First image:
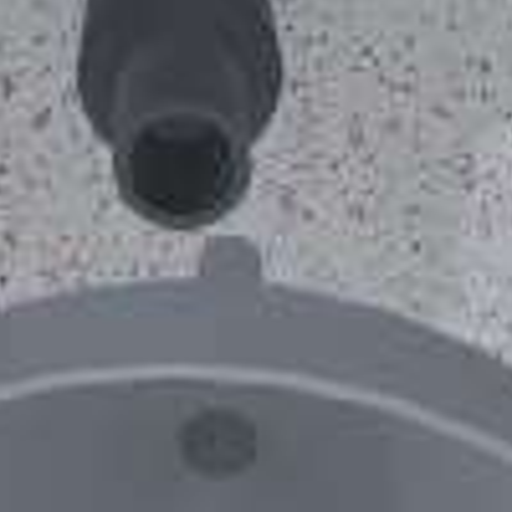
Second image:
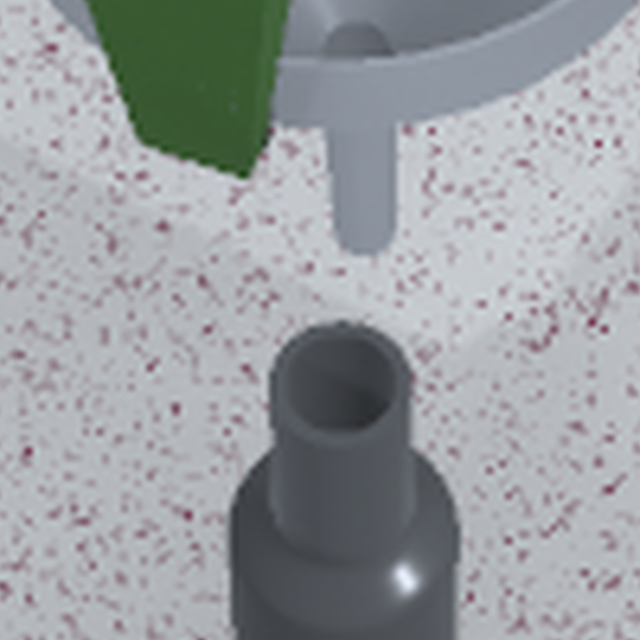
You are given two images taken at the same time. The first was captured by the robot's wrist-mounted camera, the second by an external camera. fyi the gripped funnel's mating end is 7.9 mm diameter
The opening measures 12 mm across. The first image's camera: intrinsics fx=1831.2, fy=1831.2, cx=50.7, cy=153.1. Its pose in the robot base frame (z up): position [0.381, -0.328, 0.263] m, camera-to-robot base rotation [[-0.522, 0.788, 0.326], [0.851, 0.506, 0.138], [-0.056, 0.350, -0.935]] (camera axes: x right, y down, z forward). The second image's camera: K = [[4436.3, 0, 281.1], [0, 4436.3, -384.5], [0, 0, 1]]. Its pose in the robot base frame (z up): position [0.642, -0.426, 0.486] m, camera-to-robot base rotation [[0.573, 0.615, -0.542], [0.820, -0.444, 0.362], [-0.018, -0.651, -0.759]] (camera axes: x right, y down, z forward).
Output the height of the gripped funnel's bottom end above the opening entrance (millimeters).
24.2
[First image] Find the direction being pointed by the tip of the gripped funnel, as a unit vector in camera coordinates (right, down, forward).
[0.11, -0.35, 0.93]
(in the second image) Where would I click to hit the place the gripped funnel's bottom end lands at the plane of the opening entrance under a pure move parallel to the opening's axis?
x=365, y=353
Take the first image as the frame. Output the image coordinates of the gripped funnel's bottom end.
x=230, y=264
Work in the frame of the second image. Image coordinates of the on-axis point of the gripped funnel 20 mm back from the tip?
x=360, y=129
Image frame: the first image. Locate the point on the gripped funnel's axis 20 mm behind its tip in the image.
x=224, y=357
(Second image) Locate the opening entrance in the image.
x=340, y=383
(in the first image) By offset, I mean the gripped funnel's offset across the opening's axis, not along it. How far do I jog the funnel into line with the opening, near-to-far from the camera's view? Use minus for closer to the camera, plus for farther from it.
-1.3 mm
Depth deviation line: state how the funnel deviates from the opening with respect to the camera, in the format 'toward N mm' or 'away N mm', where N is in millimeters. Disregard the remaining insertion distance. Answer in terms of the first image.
away 1.3 mm
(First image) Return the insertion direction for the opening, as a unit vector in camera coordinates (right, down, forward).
[0.06, -0.35, 0.94]
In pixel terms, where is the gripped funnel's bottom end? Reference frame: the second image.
x=364, y=230
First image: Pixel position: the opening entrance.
x=182, y=165
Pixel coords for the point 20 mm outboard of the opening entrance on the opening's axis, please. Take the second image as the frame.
x=339, y=282
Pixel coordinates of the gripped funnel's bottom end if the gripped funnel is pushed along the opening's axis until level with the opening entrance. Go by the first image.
x=222, y=174
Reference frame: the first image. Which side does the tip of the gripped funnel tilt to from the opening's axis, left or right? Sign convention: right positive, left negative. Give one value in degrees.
+3.4
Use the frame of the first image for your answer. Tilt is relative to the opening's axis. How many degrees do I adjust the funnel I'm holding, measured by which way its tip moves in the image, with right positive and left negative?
-3.4°
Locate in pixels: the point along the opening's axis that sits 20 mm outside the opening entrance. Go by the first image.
x=184, y=237
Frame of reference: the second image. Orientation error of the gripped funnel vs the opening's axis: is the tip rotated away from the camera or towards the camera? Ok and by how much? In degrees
3.2° away
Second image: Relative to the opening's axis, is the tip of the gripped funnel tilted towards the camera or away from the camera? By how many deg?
3.2° away
